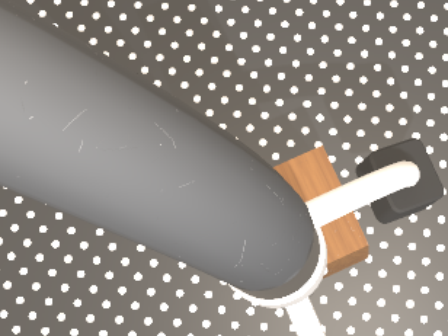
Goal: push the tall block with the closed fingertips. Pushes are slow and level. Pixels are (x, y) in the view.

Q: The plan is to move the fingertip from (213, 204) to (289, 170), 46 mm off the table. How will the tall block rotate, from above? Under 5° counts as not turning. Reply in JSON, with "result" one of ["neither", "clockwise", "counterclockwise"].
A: {"result": "clockwise"}
